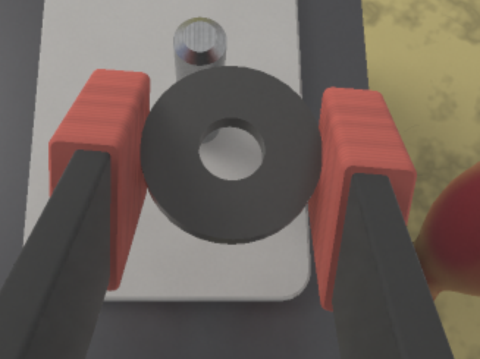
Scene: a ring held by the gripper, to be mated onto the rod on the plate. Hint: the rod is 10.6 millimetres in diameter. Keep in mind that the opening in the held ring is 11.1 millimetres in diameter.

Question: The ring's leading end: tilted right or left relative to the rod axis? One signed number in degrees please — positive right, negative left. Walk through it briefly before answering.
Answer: Leading end at [230, 156]
10 mm back along its center line: [234, 137]
If it were straight, that would be at [232, 138]
The difference has a component of 1.3 px right
At about 6.27 px/mm, that's 1.3 / 6.27 = 0.2 mm
Its tail end leans asin(0.2 / 10) = 1° that way, so its leading end points left
So: -1
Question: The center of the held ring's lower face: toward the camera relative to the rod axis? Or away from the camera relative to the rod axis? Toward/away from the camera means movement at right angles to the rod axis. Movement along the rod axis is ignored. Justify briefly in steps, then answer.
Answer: Leading end at [230, 156], rod at [200, 36]
Gap along the axis ≈ 6.0 mm
Pushed straight on, it lands at [228, 166]
Its miss has a component of 128.6 px toward the camera
Scale that way ≈ 4.97 px/mm
Offset = 128.6 / 4.97 = 25.9 mm
So: toward
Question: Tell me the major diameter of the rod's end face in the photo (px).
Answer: 34 px
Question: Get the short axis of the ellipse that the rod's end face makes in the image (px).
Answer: 30 px
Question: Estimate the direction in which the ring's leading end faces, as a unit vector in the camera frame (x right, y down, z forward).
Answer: [-0.03, 0.37, 0.93]
